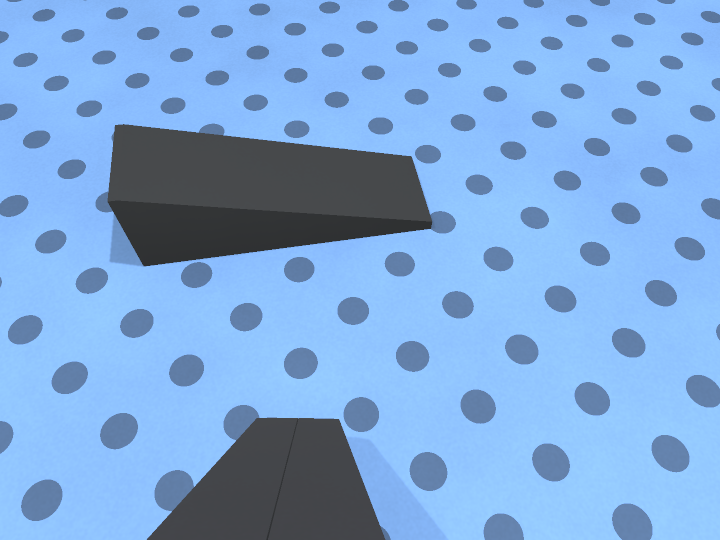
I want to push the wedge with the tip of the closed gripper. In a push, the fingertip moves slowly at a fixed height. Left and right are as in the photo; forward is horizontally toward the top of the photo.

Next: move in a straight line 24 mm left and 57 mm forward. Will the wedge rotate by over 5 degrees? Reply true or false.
true
